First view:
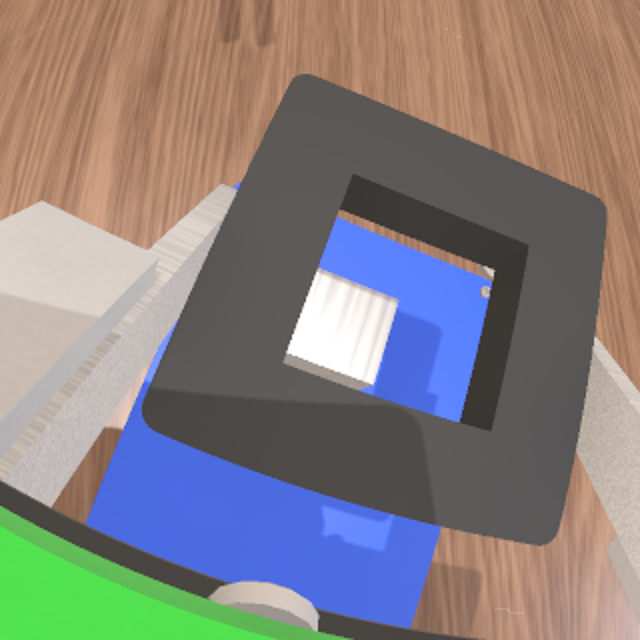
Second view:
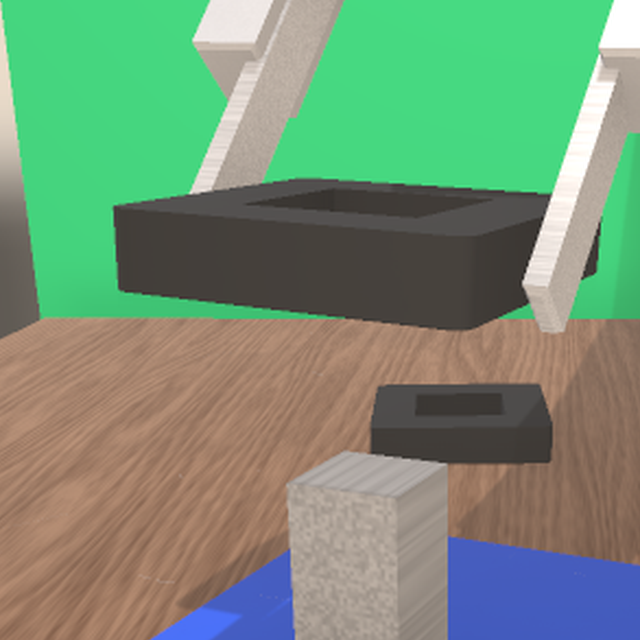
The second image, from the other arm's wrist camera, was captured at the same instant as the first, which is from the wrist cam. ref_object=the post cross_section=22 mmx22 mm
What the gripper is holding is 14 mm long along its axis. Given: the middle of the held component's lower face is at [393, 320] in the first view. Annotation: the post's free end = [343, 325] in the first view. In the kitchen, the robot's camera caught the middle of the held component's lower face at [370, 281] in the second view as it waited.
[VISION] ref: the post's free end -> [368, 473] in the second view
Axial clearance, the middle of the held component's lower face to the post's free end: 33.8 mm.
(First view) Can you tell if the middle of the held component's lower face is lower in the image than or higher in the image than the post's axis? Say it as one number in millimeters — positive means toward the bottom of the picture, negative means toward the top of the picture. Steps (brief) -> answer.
Leading end at [393, 320], post at [343, 325]
Gap along the axis ≈ 33.8 mm
Pushed straight on, it lands at [342, 353]
Its miss has a component of 28.6 px toward the bottom of the picture
Scale that way ≈ 4.2 px/mm
Offset = 28.6 / 4.2 = 6.8 mm
Final answer: 6.8
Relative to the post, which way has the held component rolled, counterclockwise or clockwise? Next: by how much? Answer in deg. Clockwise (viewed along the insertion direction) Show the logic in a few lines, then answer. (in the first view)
Across its leading end, its midline runs from [219, 252] to [549, 373]
Matched to the post, that would run from [219, 252] to [549, 373]
So it's rolled about 0°
Final answer: 0°
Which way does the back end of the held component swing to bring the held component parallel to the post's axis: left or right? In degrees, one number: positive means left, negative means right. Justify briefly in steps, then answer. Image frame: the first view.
Leading end at [393, 320]
10 mm back along its center line: [412, 306]
If it were straight, that would be at [415, 306]
The difference has a component of 2.5 px left
At about 5.81 px/mm, that's 2.5 / 5.81 = 0.4 mm
Its back end leans asin(0.4 / 10) = 2° that way, so its leading end points right
Final answer: -2
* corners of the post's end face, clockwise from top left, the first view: [314, 266], [399, 299], [373, 384], [283, 350]
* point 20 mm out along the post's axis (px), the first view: [370, 303]
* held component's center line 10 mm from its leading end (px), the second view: [371, 223]
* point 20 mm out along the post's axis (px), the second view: [365, 365]
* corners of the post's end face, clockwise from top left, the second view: [286, 483], [344, 451], [447, 463], [395, 498]
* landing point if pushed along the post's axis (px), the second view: [375, 462]
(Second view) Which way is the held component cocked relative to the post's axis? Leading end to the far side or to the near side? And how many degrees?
1° to the far side
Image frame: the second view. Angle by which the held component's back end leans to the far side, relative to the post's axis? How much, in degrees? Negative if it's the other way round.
-1
